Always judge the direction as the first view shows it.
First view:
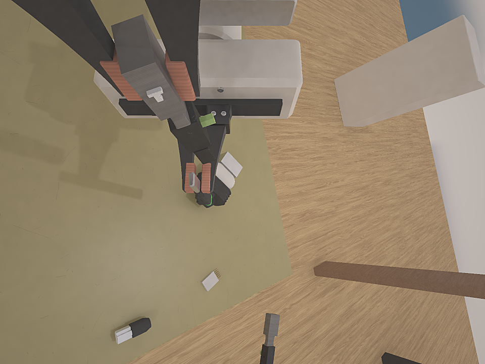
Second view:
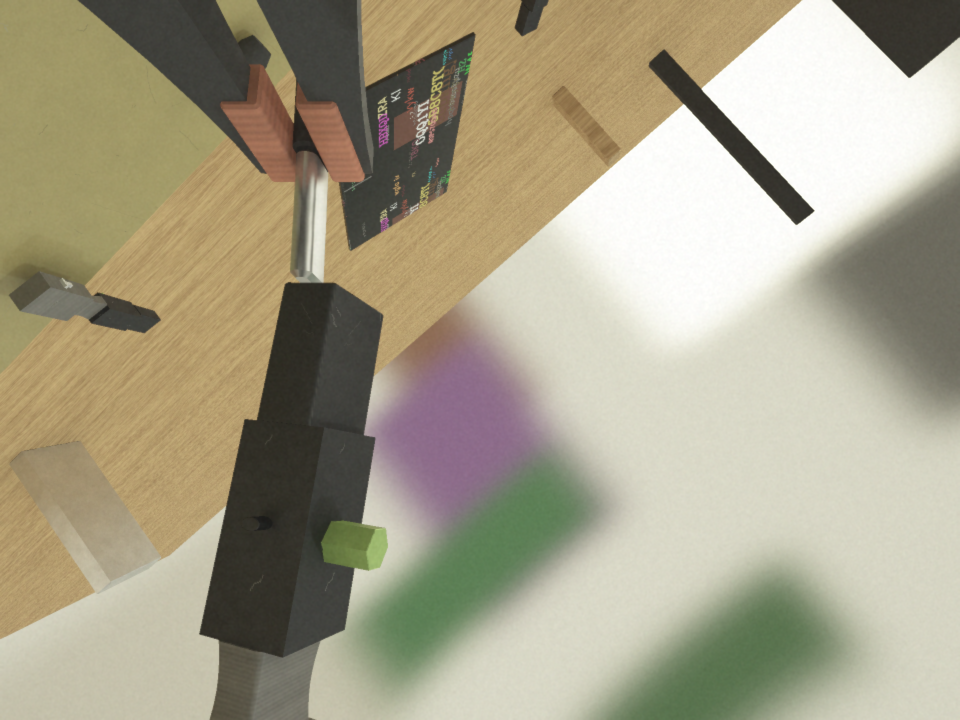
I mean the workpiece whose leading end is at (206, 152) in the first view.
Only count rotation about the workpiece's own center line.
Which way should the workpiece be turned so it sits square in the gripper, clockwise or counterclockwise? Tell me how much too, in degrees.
Clockwise, 18°
